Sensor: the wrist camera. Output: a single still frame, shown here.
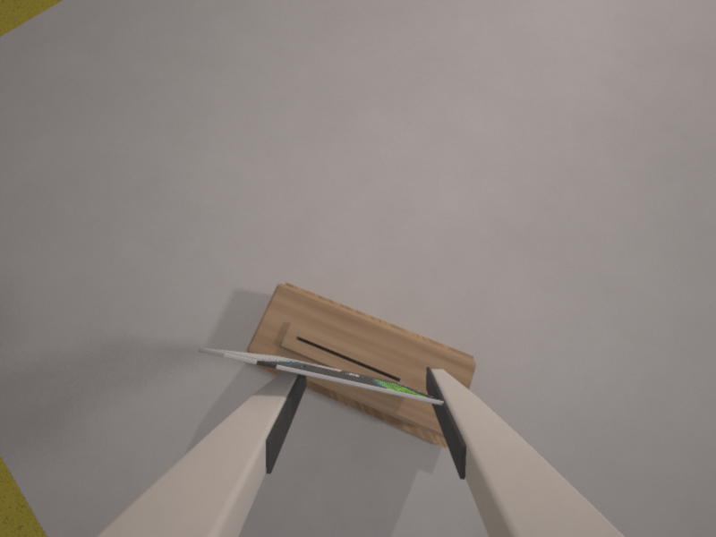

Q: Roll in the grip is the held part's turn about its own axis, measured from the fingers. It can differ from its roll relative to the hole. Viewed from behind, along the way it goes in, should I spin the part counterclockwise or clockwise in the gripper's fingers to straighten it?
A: counterclockwise

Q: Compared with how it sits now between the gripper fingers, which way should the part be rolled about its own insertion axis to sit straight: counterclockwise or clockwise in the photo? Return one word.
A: counterclockwise

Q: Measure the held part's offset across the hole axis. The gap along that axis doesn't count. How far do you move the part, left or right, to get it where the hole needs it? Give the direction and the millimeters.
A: 4.2 mm right

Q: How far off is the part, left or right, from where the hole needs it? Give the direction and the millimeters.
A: 4.2 mm left

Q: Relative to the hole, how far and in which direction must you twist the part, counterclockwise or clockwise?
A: Twist it 9.9° clockwise.

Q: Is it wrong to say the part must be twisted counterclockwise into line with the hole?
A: Yes

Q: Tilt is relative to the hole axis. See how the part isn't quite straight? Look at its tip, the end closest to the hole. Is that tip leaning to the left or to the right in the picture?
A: Left

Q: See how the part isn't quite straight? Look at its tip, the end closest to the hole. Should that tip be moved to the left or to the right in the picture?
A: Right

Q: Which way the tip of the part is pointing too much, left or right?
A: It points too much to the left.

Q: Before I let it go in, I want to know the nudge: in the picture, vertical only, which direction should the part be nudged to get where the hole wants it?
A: Up

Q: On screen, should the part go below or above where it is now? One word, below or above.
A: above

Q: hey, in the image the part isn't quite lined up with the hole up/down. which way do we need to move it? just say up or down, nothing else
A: up
